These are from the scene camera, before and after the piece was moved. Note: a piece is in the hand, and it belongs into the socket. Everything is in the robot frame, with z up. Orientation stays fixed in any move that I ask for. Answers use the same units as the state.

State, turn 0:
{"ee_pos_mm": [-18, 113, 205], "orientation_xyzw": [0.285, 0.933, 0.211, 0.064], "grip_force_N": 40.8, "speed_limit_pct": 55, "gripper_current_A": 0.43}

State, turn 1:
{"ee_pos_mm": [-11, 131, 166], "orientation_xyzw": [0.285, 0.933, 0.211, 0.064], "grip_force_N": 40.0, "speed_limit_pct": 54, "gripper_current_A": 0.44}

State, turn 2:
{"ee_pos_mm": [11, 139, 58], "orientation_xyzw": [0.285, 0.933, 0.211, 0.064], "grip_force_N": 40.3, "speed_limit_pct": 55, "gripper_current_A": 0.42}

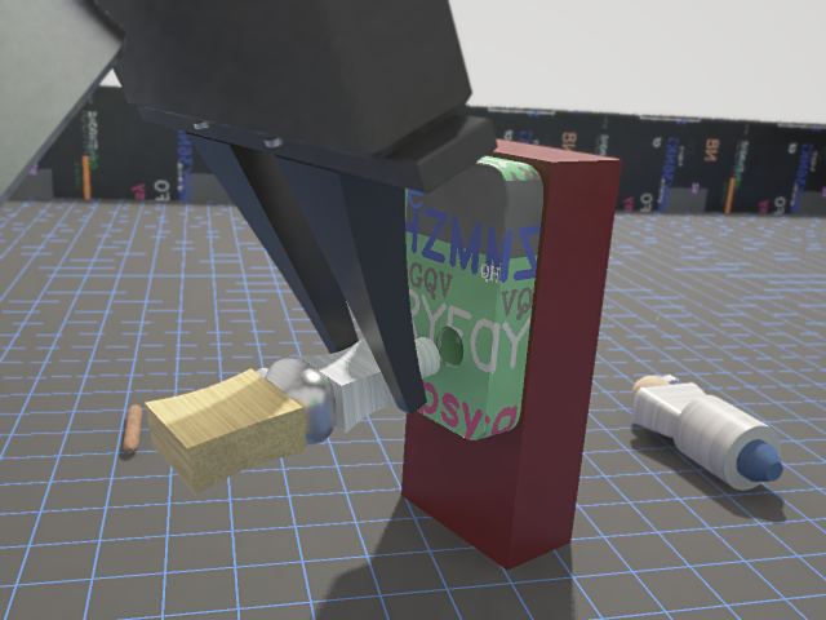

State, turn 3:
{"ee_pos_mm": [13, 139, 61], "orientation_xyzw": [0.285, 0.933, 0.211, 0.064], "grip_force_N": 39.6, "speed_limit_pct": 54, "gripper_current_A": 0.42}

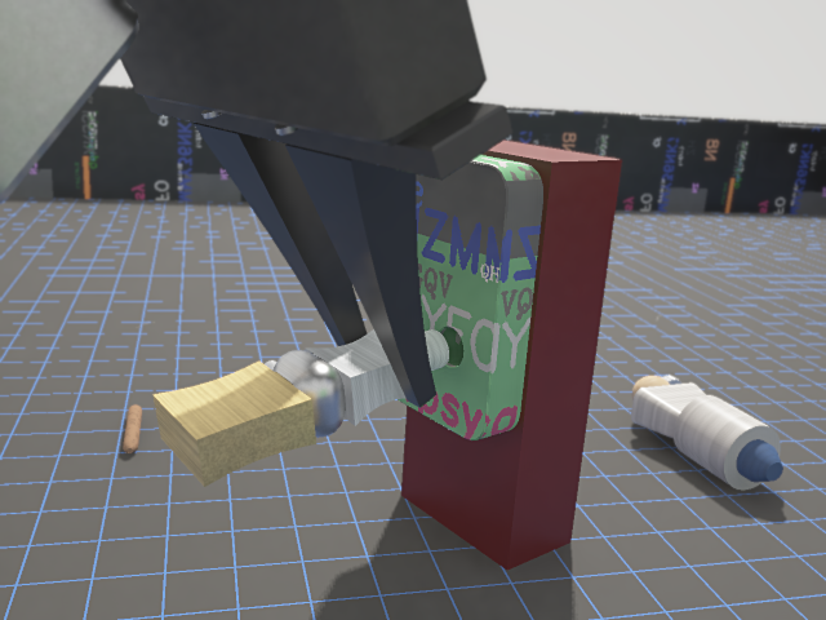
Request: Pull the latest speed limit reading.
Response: 54%
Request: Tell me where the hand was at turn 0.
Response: [-18, 113, 205]
